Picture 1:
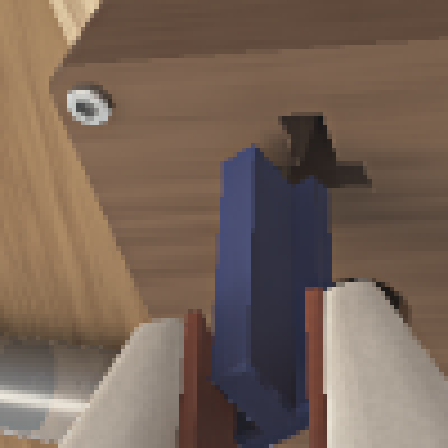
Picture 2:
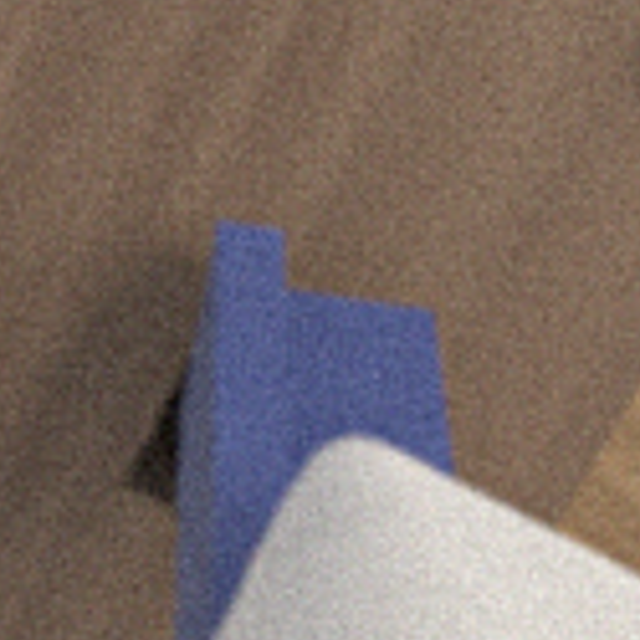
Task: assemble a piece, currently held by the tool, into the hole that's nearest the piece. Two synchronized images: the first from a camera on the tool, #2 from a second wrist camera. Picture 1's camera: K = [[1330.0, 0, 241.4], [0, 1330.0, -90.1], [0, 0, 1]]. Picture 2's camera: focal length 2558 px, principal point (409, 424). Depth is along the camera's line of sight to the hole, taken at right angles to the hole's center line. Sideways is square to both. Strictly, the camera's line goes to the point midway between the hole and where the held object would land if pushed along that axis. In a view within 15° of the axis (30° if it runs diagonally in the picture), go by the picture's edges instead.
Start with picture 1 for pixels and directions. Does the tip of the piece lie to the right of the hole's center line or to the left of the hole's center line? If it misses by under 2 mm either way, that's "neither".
Left

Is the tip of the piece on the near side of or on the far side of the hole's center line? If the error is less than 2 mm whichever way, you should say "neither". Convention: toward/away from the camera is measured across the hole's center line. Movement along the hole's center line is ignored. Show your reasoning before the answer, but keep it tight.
Picture 1: tip at (265, 179), hole at (313, 153)
Picture 2: tip at (311, 329), hole at (276, 436)
Let g be the gap along the axis, d the offset away from picture 1's camera, and s the offset to the right in picture 1
s ≈ -4.2 mm
In picture 1 it looks 4.9 mm out along the axis: 0.7 g + 0.71 d + 0.01 s = 4.9
In picture 2 it looks -4.0 mm out along the axis: 0.35 g - 0.93 d + 0.14 s = -4.0
Solving: g = 2.4 mm, d = 4.6 mm
Answer: Far side

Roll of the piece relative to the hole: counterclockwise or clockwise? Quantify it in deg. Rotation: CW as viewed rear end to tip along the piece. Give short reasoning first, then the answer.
Across its tip, its midline runs from (233, 197) to (298, 161)
Matched to the hole, that would run from (227, 188) to (304, 171)
So it's rolled about 20° counterclockwise
Answer: Counterclockwise, 20°

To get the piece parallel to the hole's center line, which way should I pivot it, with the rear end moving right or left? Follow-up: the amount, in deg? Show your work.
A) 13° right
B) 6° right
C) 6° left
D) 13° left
Tip at (265, 179)
30 mm back along its center line: (261, 374)
If it were straight, that would be at (185, 382)
The difference has a component of 68.6 px right
At about 10.06 px/mm, that's 68.6 / 10.06 = 6.8 mm
Its rear end leans asin(6.8 / 30) = 13° that way, so its tip points left
Answer: D

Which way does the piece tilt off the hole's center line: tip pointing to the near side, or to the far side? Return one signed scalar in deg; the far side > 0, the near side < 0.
+9

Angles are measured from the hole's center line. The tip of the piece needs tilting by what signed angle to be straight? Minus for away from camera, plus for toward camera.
+9°
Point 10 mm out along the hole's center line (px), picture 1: (292, 213)
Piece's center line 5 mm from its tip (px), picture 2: (314, 386)
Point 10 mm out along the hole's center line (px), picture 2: (307, 508)
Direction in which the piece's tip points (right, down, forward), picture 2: [-0.06, -0.55, 0.84]
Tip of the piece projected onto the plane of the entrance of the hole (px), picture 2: (304, 315)
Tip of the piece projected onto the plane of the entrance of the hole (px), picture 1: (270, 166)

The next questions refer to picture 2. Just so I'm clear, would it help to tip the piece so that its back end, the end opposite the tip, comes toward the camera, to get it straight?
Yes

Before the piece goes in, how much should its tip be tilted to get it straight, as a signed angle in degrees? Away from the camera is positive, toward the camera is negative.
+10°
